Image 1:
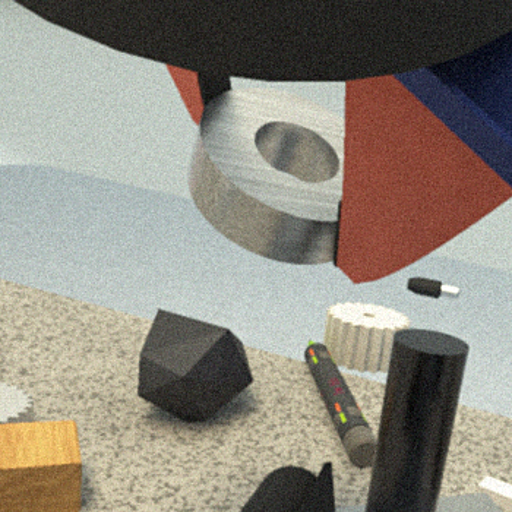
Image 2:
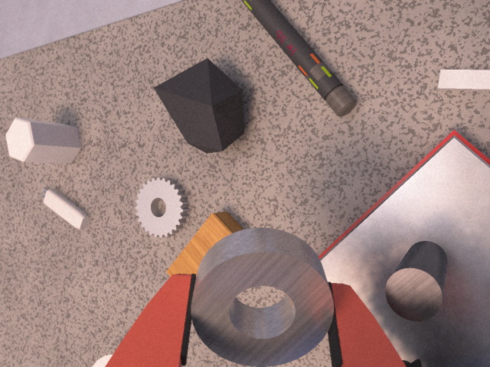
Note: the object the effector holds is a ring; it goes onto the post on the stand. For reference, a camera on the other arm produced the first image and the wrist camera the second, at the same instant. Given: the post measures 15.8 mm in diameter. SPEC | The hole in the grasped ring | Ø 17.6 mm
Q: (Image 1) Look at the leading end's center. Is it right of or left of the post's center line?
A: Left
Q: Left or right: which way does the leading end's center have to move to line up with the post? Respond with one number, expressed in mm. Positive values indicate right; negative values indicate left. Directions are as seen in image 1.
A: +35
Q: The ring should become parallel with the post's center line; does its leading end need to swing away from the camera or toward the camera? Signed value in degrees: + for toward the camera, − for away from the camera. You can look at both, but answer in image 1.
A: +32
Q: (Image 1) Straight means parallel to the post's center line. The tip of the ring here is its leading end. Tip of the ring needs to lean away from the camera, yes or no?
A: No
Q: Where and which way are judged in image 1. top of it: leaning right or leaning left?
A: right
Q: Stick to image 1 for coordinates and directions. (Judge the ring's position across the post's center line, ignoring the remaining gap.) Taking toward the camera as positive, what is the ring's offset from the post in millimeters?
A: -19 mm
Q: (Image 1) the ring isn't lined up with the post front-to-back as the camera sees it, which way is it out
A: back, away from the camera
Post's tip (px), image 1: [431, 341]
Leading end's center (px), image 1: [280, 198]
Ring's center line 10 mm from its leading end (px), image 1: [294, 162]
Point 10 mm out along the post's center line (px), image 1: [440, 294]
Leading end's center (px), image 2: [260, 283]
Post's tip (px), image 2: [412, 294]
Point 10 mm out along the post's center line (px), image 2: [409, 304]
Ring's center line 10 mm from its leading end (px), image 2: [261, 305]
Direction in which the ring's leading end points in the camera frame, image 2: [0.00, -0.38, 0.93]
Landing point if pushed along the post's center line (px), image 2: [287, 269]
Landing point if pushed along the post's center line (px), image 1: [270, 292]
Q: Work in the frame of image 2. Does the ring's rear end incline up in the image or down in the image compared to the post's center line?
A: Down
